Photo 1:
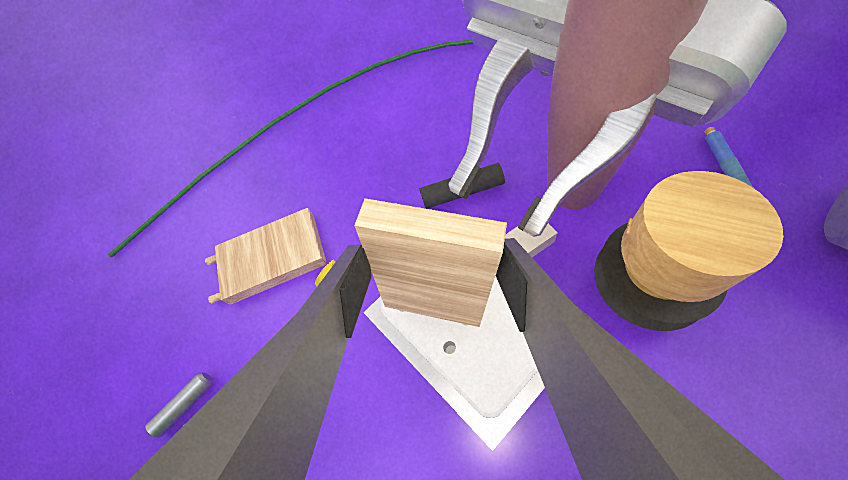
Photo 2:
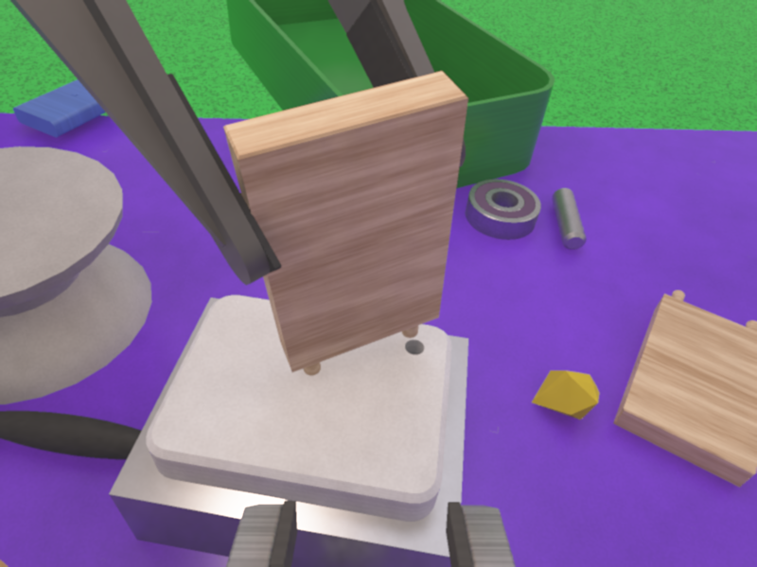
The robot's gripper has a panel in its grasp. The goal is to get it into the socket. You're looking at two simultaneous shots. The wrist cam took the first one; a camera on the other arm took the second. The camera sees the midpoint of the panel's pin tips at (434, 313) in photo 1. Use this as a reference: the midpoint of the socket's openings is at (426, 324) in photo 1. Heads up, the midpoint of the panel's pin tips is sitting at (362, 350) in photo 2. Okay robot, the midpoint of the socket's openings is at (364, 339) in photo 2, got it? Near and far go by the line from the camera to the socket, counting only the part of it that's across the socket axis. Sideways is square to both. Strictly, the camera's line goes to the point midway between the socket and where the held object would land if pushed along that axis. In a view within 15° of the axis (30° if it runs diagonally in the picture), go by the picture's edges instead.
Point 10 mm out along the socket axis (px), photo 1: (422, 318)
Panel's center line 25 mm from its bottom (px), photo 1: (433, 292)
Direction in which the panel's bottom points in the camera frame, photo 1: [0.04, 0.50, 0.87]
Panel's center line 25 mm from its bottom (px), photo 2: (359, 293)
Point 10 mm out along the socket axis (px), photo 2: (365, 315)
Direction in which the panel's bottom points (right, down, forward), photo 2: [0.01, 0.63, 0.78]
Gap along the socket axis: 0.20 cm
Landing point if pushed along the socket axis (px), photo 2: (361, 354)
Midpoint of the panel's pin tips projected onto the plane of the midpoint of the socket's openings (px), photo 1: (434, 315)
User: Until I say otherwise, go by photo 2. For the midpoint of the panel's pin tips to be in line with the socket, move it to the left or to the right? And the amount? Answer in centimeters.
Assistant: 0.03 cm right
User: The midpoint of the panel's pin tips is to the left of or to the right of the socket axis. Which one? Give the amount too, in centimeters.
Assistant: 0.03 cm left
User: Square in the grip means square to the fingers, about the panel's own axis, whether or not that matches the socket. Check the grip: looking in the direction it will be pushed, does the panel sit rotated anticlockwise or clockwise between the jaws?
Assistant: It sits rotated clockwise between the jaws.
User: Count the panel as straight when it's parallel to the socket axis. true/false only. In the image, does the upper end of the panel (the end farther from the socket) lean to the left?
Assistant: true
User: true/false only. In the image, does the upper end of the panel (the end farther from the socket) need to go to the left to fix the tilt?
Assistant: false
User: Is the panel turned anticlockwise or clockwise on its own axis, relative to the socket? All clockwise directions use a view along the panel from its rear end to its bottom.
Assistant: Anticlockwise
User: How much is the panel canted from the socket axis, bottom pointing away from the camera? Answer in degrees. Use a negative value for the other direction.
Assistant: 7
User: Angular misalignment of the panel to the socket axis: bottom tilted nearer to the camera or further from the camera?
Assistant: Further
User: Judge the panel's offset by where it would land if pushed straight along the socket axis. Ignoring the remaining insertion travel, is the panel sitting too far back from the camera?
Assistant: No.
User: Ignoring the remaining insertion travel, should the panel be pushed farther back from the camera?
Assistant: Yes.
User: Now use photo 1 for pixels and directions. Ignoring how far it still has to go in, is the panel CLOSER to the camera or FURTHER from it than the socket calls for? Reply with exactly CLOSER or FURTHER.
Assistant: FURTHER
